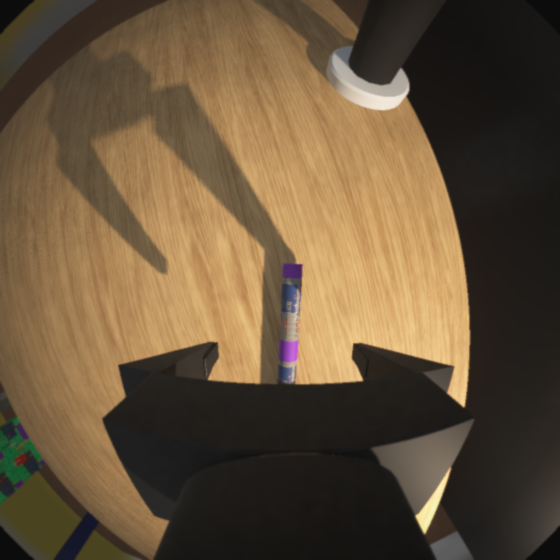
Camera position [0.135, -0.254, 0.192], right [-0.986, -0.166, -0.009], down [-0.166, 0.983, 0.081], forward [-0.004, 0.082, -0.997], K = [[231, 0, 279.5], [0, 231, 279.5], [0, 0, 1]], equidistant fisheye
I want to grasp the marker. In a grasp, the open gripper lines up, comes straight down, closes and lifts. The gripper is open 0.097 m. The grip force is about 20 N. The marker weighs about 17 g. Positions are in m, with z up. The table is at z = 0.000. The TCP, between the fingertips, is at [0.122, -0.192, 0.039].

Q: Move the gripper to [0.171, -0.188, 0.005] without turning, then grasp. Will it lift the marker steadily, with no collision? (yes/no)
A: no
